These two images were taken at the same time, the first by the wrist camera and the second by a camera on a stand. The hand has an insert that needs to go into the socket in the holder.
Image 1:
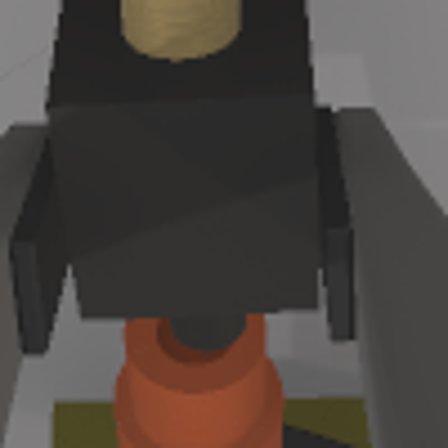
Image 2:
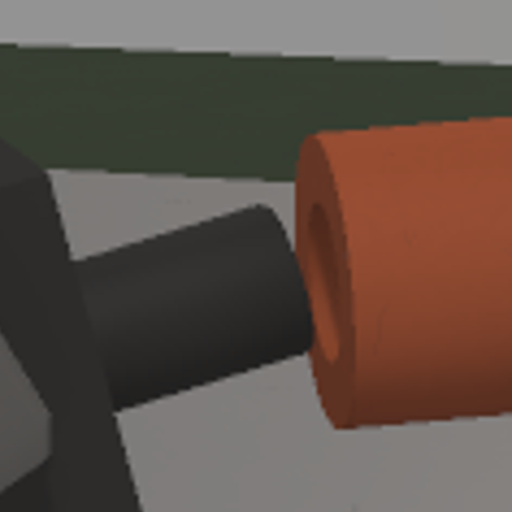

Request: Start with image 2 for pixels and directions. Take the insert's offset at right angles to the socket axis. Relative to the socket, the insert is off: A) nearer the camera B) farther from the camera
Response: B

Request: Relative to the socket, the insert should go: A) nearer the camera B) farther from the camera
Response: A

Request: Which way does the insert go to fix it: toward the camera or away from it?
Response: Toward the camera, 1.4 mm.

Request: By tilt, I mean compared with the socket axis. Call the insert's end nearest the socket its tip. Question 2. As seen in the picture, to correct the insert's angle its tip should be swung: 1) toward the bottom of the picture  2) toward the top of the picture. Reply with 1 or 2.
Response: 1

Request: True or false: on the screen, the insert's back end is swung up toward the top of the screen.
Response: False

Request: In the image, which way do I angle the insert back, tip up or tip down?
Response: Tip down
